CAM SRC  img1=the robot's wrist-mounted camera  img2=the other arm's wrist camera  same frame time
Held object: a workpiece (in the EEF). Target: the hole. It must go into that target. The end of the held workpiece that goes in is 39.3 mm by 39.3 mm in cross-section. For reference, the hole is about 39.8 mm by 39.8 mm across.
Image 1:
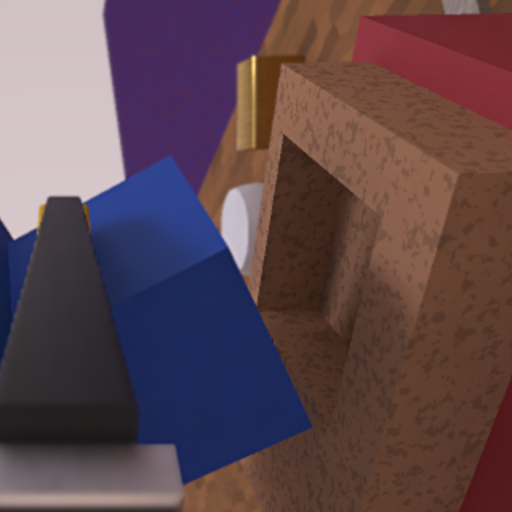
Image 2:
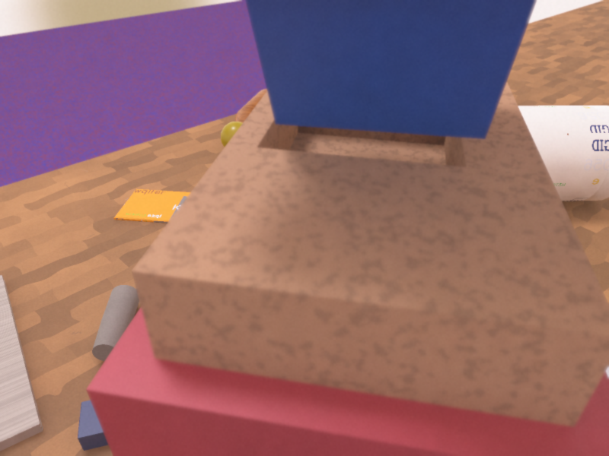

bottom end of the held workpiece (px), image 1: [238, 284]
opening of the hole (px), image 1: [305, 273]
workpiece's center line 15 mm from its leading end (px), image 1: [162, 321]
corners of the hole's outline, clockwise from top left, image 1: [283, 133], [380, 216], [329, 428], [255, 312]
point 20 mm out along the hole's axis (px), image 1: [199, 279]
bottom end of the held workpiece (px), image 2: [386, 55]
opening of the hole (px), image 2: [367, 117]
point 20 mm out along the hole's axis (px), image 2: [375, 21]
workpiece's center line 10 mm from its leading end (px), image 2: [389, 14]
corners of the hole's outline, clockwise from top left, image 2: [297, 82], [453, 93], [466, 167], [256, 147]
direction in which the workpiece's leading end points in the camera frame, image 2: [0.09, 0.45, 0.89]
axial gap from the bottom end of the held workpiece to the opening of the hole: 13.6 mm
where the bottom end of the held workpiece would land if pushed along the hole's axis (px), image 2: [380, 117]
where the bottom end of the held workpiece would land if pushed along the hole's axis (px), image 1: [311, 280]

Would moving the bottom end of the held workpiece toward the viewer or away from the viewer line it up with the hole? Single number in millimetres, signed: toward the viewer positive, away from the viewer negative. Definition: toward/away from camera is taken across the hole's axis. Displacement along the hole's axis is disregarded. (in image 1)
-2.5

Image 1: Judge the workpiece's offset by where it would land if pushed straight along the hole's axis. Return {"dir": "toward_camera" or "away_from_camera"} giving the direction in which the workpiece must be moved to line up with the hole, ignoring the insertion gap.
{"dir": "away_from_camera"}

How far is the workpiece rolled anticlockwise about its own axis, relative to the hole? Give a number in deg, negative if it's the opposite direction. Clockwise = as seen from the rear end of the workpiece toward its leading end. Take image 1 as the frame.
0

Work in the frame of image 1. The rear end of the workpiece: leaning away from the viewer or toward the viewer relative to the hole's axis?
away

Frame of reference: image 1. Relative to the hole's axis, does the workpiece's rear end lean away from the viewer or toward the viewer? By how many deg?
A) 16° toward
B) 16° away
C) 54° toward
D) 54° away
B

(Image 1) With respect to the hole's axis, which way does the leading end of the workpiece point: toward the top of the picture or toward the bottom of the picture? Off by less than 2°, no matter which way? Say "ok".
up

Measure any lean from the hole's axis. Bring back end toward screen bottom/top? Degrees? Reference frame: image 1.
Toward screen top, 24°

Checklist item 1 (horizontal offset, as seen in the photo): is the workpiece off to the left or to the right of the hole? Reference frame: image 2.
Right

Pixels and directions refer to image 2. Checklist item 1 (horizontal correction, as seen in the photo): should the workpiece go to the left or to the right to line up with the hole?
Left
